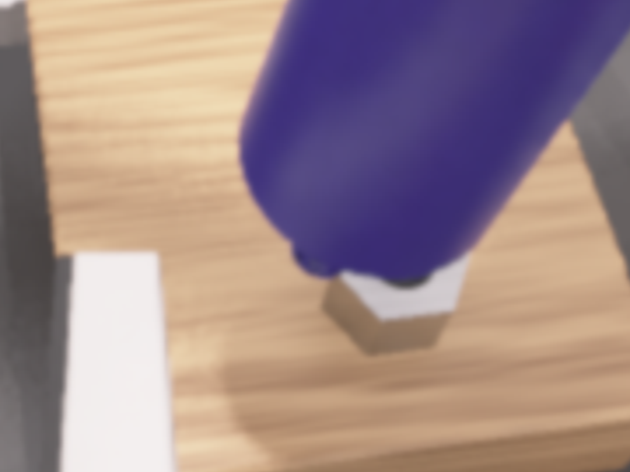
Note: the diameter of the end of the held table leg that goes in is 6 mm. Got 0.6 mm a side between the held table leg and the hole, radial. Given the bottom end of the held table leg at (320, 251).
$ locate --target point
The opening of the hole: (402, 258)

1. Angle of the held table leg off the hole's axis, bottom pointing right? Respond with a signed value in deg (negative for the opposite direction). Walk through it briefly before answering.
Bottom at (320, 251)
30 mm back along its center line: (426, 54)
If it were straight, that would be at (376, 40)
The difference has a component of 51.1 px right
At about 14.49 px/mm, that's 51.1 / 14.49 = 3.5 mm
Its upper end leans asin(3.5 / 30) = 7° that way, so its bottom points left
=> -7
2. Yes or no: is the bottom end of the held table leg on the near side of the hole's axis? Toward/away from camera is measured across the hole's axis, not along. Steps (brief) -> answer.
Bottom at (320, 251), hole at (402, 258)
Gap along the axis ≈ 11.9 mm
Pushed straight in, it lands at (304, 310)
Its miss has a component of 80.0 px to the near side
Scale that way ≈ 8.67 px/mm
Offset = 80.0 / 8.67 = 9.2 mm
=> Yes
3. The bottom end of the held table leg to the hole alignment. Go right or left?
Right
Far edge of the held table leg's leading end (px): (329, 226)
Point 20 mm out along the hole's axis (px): (445, 149)
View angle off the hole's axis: 31°
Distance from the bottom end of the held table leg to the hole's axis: 12.0 mm
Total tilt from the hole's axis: 7°
